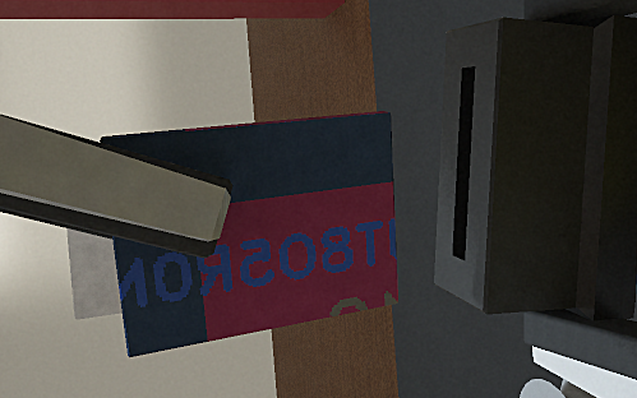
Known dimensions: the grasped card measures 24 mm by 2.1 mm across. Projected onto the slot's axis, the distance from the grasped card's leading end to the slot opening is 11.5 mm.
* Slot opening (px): (463, 163)
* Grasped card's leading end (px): (392, 208)
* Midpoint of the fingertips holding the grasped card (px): (214, 223)
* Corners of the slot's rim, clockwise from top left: (461, 67), (475, 66), (465, 261), (452, 255)
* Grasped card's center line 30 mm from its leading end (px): (134, 246)
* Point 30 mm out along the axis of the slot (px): (236, 159)
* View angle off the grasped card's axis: 69°
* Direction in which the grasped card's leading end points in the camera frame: [0.93, -0.11, 0.35]
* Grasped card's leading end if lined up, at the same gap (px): (383, 162)
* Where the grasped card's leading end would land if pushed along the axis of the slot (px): (474, 208)
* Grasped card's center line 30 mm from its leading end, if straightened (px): (132, 210)
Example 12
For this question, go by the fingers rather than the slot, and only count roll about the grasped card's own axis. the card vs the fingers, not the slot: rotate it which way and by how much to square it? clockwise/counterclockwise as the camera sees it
counterclockwise, 18°
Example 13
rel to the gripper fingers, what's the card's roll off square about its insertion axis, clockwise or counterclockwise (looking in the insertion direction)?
clockwise
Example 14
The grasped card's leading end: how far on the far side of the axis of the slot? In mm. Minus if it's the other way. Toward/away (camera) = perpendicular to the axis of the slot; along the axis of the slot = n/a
-3
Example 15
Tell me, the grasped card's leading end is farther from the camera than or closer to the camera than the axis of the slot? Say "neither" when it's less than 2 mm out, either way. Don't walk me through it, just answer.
Closer
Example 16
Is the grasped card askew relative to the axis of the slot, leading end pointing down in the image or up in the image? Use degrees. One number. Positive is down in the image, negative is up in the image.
-7
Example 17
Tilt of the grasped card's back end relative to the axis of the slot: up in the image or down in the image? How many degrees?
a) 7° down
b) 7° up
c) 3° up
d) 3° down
a
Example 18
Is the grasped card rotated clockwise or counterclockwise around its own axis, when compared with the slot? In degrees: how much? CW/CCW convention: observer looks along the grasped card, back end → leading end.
Clockwise, 5°
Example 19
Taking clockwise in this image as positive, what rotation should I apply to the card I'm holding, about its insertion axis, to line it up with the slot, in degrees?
-5°
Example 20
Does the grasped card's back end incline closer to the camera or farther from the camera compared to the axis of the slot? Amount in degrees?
0°
